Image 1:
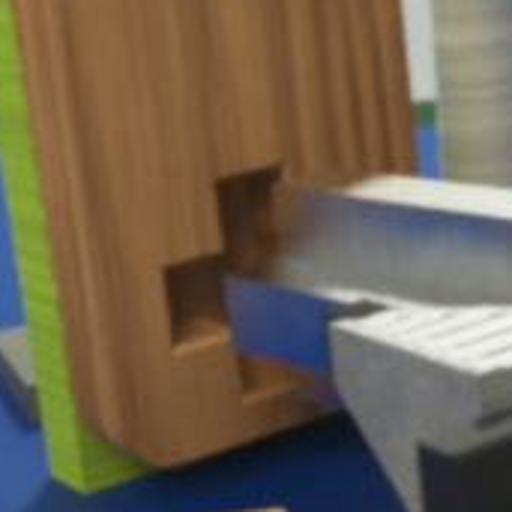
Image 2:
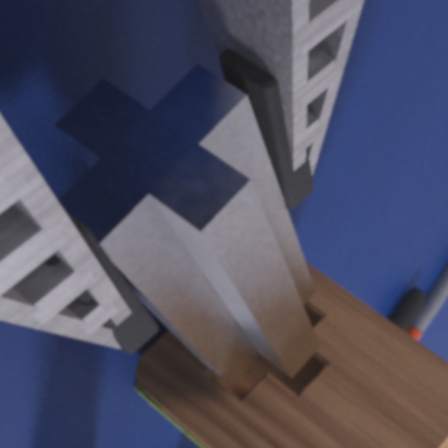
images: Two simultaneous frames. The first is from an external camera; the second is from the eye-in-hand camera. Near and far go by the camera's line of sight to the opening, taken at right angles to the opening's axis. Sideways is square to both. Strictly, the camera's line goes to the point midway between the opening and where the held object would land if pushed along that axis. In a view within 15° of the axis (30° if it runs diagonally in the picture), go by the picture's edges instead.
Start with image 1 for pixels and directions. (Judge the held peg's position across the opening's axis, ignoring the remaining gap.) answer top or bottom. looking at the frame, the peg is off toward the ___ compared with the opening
top
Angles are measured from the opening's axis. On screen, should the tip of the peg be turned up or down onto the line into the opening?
up
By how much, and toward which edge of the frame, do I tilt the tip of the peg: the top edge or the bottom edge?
3° toward the top edge
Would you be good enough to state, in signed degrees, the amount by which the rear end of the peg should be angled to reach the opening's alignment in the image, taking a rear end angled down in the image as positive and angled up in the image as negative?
+3°
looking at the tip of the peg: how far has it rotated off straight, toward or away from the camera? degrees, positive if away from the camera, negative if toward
-6°
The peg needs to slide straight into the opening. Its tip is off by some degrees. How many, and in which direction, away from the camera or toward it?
6 degrees, toward the camera.
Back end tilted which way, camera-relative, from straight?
Away from the camera.
